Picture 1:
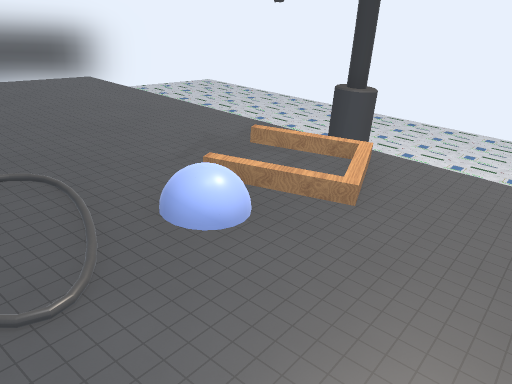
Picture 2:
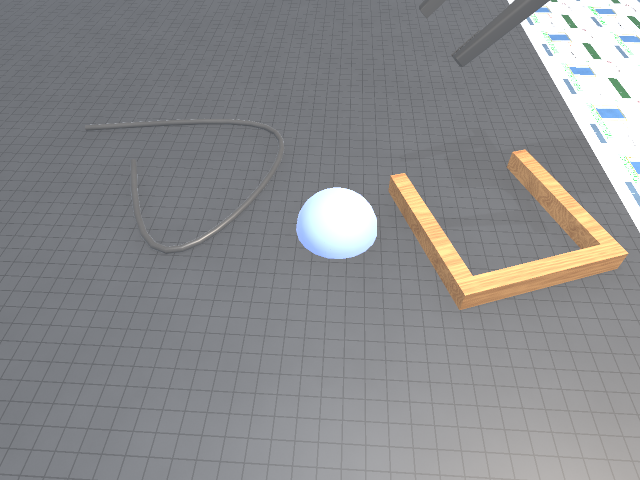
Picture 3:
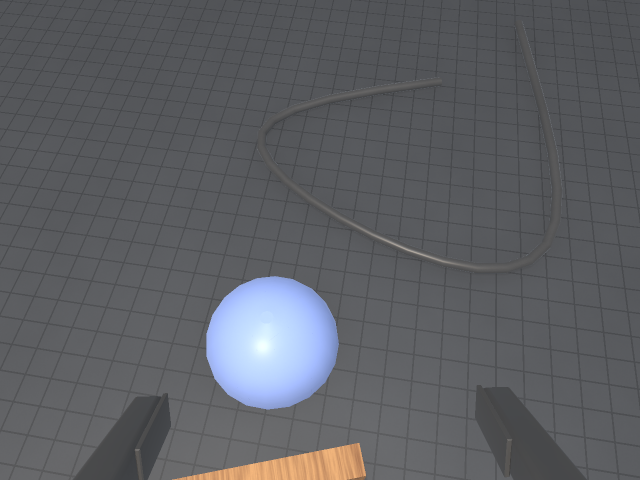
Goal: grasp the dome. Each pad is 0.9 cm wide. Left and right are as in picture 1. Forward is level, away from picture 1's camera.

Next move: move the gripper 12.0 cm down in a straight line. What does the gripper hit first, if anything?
Nothing
